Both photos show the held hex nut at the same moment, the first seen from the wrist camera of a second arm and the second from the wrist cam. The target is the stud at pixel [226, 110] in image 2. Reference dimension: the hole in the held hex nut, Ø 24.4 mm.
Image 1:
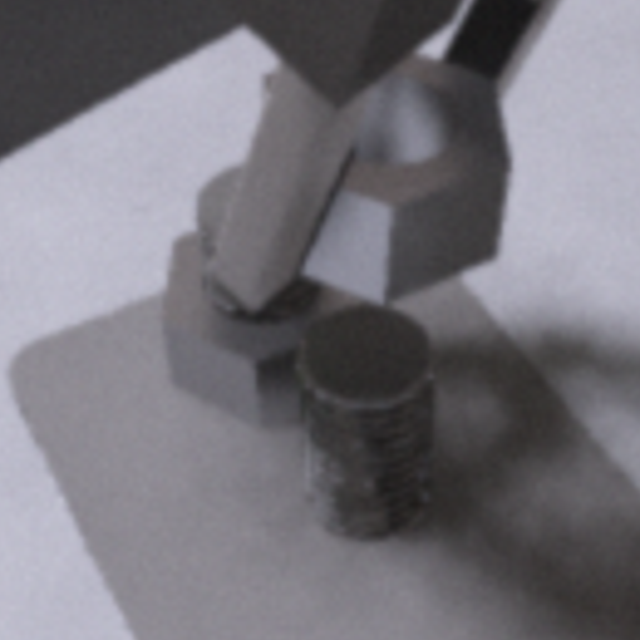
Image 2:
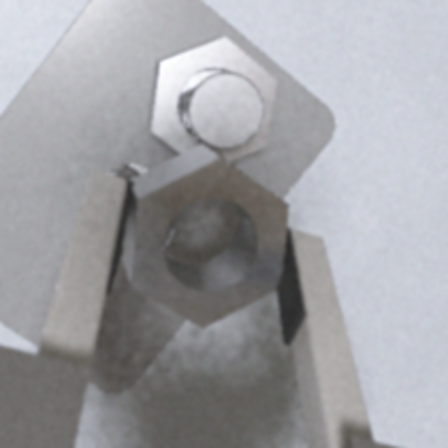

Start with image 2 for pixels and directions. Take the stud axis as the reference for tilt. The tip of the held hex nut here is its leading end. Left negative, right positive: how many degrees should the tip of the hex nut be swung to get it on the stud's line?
4°
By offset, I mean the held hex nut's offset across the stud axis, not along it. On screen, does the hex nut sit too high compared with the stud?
No
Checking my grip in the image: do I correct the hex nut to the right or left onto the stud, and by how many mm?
Right, 11.7 mm
